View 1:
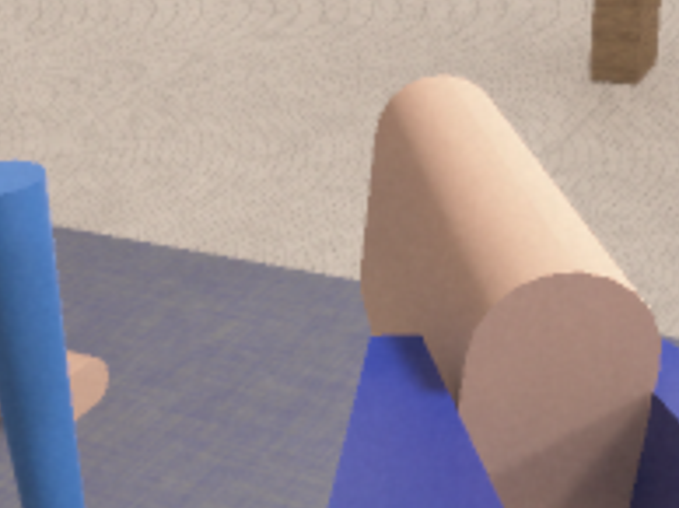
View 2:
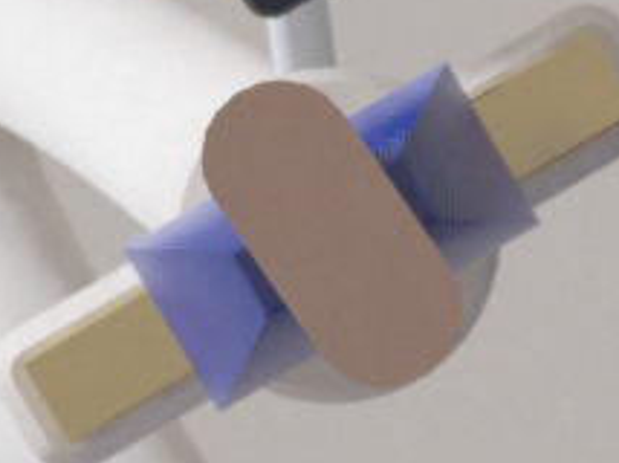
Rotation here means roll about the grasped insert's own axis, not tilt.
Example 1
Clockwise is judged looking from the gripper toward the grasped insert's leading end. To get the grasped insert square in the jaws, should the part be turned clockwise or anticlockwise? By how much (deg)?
4° anticlockwise
